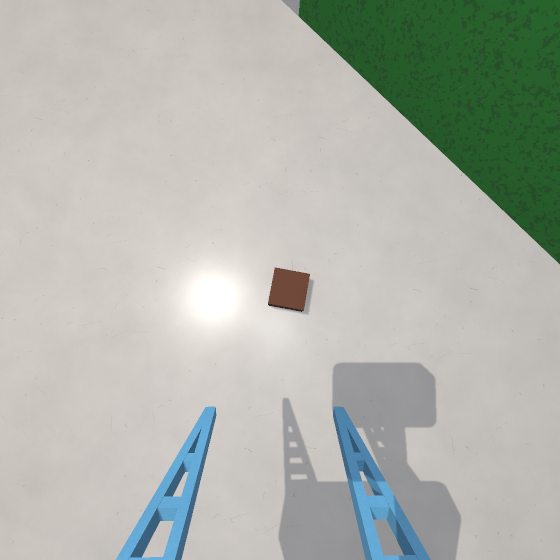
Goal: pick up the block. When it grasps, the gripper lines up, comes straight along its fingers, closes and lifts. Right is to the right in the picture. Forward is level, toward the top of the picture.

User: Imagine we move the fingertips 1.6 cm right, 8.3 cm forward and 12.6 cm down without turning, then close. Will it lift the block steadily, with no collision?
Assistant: Yes.

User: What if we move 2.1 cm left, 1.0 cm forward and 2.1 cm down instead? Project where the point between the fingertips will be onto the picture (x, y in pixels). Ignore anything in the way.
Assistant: [234, 381]

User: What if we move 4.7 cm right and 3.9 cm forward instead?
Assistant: [373, 325]

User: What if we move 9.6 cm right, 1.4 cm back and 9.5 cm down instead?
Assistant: [399, 397]

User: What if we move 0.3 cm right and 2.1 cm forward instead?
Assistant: [281, 363]
